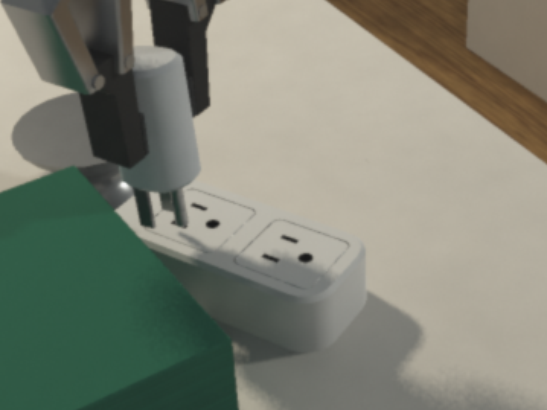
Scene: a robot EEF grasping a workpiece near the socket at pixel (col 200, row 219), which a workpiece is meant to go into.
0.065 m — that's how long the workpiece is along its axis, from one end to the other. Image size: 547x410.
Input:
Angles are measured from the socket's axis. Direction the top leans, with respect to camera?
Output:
Away from the camera.

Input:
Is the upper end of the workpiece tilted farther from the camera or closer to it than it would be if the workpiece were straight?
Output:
farther

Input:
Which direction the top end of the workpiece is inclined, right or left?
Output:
It is inclined to the left.

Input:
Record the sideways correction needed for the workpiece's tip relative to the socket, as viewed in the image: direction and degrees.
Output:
Left, 3°

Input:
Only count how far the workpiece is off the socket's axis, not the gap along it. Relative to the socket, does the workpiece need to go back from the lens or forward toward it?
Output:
Back from the lens, 10 mm.

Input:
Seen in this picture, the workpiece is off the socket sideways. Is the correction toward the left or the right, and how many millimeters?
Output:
Toward the right, 11 mm

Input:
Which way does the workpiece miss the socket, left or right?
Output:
left
